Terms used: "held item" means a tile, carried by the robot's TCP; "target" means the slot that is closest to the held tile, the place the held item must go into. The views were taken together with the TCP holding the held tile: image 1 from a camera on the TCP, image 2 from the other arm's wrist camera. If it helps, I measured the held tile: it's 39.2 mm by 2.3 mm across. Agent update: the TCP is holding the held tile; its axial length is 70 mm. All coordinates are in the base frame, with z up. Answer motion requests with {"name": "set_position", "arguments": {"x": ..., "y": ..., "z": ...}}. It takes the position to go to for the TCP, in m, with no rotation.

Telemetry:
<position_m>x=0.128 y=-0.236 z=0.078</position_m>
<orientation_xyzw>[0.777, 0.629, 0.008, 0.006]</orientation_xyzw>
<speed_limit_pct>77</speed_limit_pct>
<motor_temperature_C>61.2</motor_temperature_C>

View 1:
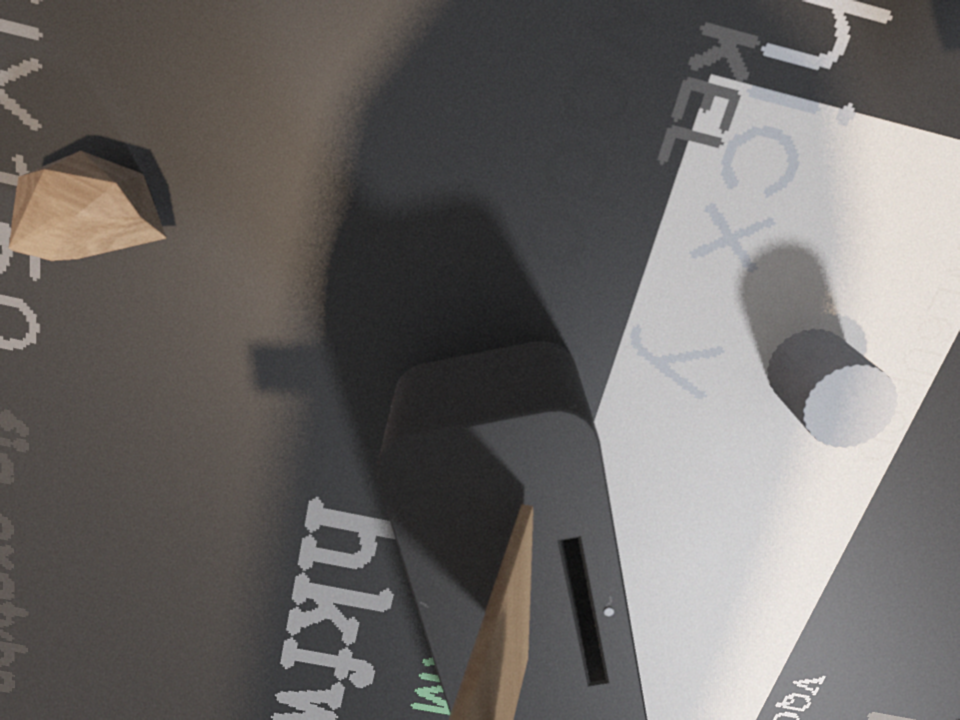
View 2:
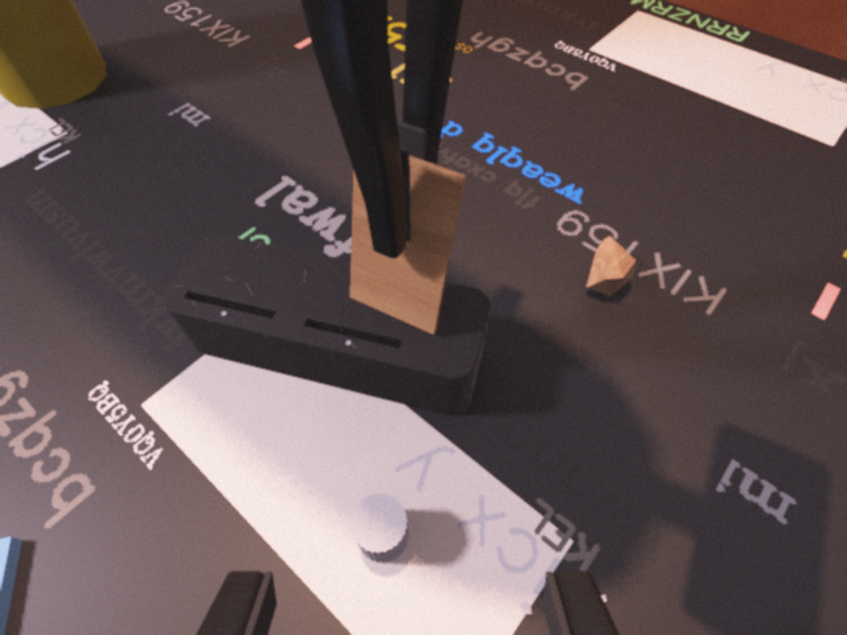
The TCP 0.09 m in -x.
{"name": "set_position", "arguments": {"x": 0.038, "y": -0.236, "z": 0.078}}
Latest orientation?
[0.777, 0.629, 0.008, 0.006]
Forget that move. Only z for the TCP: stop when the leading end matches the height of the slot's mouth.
{"name": "set_position", "arguments": {"x": 0.128, "y": -0.236, "z": 0.075}}
